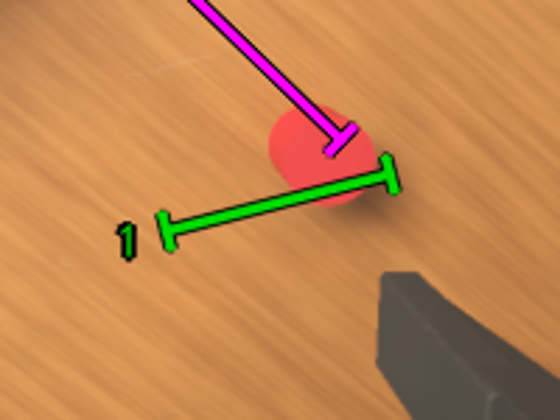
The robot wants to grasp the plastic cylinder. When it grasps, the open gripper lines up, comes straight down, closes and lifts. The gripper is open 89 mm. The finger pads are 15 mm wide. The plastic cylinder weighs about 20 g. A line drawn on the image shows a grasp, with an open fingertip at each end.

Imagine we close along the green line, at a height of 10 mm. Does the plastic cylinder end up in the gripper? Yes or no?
No
